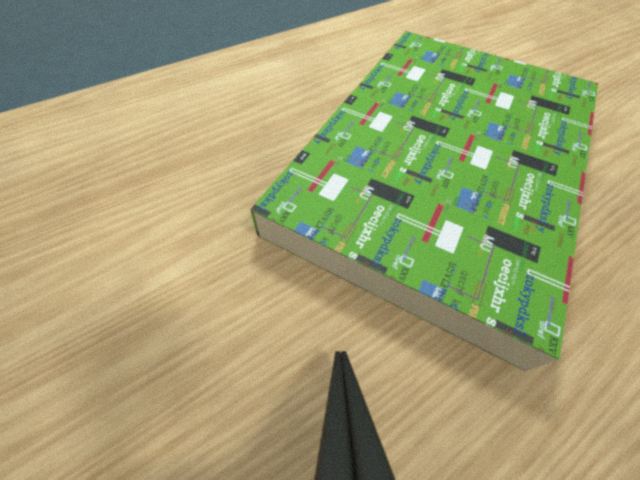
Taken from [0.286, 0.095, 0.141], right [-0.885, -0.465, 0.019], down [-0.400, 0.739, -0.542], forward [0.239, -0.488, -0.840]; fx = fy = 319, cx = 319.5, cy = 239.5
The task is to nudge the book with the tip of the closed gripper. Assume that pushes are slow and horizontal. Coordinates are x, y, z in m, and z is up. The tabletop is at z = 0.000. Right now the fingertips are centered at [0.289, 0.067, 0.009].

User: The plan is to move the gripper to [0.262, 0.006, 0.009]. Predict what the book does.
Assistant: It slides, and turns counterclockwise by about 5° (seen from above).
